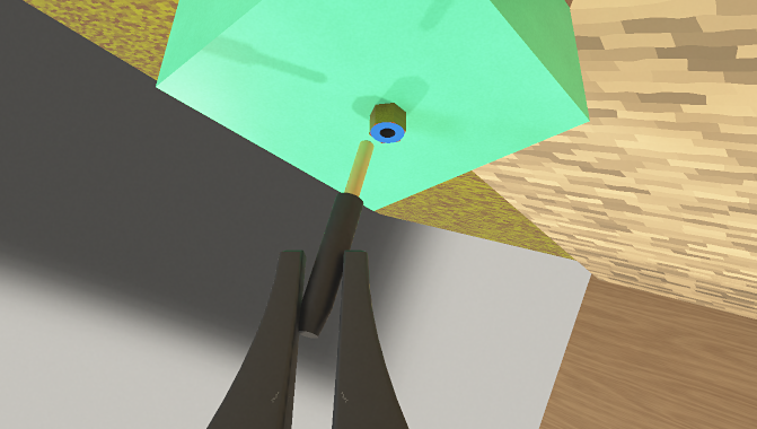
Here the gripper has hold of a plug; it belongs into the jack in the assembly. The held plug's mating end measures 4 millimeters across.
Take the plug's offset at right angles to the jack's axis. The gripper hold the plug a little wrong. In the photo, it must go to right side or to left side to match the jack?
Right side
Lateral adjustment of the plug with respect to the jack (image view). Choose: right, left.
Right
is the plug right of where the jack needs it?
no
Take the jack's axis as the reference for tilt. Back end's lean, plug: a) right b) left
b
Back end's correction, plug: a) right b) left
a
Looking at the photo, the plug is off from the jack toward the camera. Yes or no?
Yes
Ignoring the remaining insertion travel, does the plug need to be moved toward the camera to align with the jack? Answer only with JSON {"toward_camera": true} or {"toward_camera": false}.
{"toward_camera": false}
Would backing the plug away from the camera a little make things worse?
No
